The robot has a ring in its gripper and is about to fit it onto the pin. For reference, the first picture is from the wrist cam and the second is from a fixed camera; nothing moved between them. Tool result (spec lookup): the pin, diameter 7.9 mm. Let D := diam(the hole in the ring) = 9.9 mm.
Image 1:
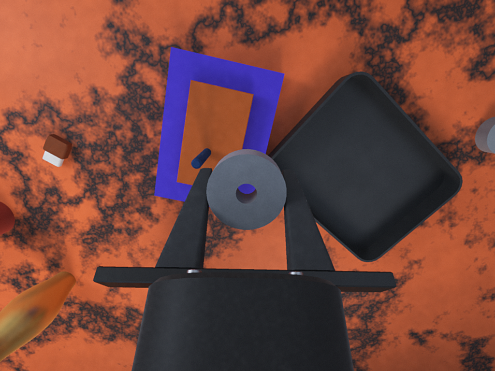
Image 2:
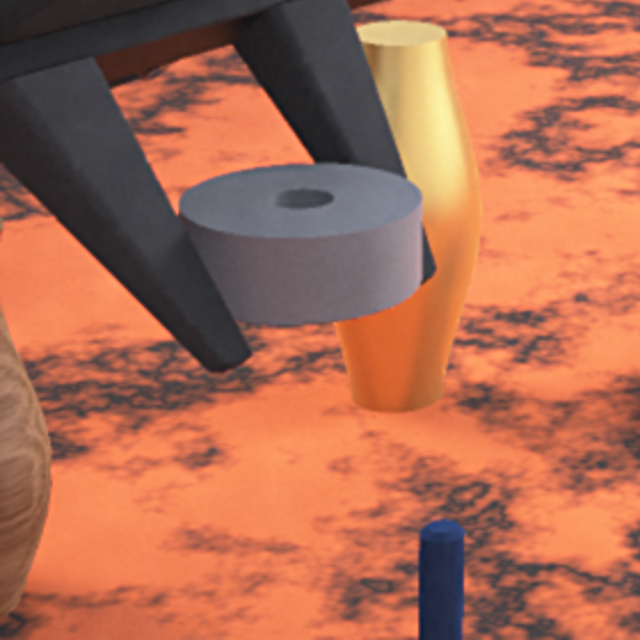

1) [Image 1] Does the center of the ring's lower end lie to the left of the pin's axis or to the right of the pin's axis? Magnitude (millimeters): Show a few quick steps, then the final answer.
Leading end at [246, 184], pin at [196, 164]
Gap along the axis ≈ 58.6 mm
Pushed straight on, it lands at [247, 161]
Its miss has a component of 51.3 px right
Scale that way ≈ 1.35 px/mm
Offset = 51.3 / 1.35 = 38.0 mm
Final answer: 38.0 mm right
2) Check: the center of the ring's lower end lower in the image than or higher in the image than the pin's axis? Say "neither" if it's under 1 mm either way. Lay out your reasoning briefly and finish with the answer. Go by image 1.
Leading end at [246, 184], pin at [196, 164]
Gap along the axis ≈ 58.6 mm
Pushed straight on, it lands at [247, 161]
Its miss has a component of 2.3 px toward the top of the picture
Scale that way ≈ 1.33 px/mm
Offset = 2.3 / 1.33 = 1.7 mm
Final answer: higher
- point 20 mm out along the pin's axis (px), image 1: [190, 170]
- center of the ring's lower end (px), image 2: [301, 283]
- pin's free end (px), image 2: [441, 526]
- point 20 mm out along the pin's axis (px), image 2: [443, 422]
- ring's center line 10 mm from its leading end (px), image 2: [301, 224]
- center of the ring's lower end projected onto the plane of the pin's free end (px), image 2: [302, 617]
